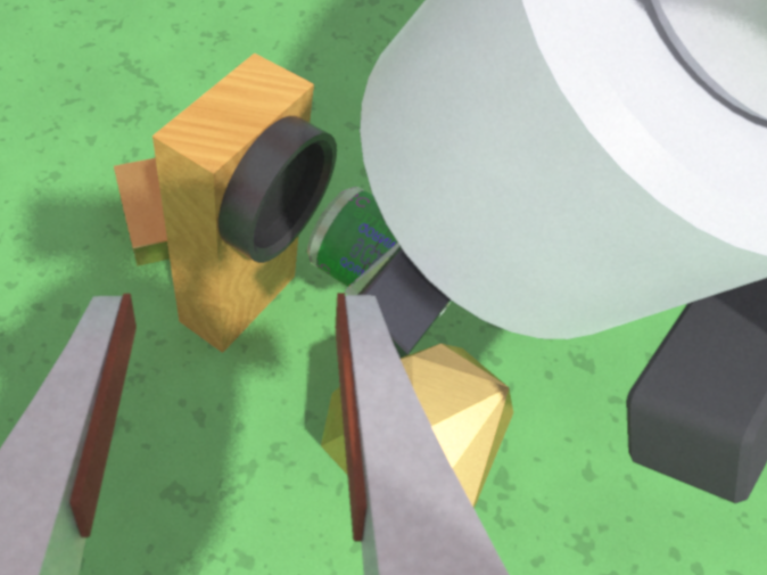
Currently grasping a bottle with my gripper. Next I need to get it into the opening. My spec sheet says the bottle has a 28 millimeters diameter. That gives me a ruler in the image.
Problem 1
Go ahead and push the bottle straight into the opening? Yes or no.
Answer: Yes. It's lined up and straight, so push it straight in.
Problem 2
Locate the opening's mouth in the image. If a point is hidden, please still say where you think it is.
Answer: (294, 200)
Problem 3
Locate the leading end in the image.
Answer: (330, 223)
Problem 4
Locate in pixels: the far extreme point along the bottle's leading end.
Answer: (339, 228)
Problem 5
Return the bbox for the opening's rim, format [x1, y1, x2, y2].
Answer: [257, 146, 329, 251]
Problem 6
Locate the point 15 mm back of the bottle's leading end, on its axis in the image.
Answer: (370, 247)
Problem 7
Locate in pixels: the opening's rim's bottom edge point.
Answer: (264, 250)
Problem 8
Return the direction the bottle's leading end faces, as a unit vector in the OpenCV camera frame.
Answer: [-0.78, -0.53, 0.34]
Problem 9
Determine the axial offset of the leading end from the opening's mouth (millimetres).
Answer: 14
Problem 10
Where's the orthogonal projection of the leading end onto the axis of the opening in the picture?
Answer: (329, 221)
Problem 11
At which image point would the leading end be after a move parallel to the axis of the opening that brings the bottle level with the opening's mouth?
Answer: (295, 202)
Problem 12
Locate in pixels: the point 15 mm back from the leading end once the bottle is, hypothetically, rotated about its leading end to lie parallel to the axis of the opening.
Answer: (370, 247)
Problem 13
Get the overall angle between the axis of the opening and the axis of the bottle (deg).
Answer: 0.1
